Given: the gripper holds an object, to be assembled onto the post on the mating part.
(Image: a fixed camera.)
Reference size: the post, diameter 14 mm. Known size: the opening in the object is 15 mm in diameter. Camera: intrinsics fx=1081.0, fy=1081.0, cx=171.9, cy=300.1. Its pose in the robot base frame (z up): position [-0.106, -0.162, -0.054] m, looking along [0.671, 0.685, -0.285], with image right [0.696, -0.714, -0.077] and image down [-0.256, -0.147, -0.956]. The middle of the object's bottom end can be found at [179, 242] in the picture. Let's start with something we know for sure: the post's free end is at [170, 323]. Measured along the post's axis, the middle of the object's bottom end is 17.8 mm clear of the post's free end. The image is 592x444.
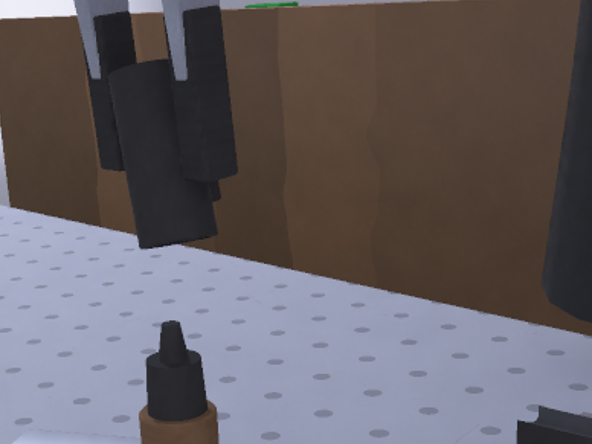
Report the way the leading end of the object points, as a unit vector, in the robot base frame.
[-0.12, -0.27, -0.96]
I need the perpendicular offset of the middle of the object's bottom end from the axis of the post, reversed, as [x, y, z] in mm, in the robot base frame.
[-4.3, 0.4, 0.0]
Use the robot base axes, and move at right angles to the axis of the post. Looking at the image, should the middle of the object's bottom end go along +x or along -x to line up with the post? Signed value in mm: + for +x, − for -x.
-4.3
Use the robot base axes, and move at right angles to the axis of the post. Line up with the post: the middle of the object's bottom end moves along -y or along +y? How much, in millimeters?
+y, 0.4 mm
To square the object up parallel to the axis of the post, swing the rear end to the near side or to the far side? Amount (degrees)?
near side, 16 deg
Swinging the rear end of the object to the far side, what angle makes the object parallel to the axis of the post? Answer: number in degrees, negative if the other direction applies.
-16
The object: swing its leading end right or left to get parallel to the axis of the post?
left
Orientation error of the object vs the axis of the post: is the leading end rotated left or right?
right
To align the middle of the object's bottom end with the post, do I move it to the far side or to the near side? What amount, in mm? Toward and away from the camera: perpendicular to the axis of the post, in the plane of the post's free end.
near side, 2.8 mm
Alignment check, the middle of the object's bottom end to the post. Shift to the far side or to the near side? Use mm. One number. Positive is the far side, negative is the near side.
-2.8
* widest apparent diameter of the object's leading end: 80 px
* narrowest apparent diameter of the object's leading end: 3 px
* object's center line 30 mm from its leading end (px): [154, 109]
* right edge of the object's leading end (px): [218, 235]
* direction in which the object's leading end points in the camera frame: [0.18, 0.98, 0.01]
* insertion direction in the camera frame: [0.08, 0.96, 0.28]
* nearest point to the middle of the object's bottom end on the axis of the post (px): [164, 246]
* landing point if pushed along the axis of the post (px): [185, 318]
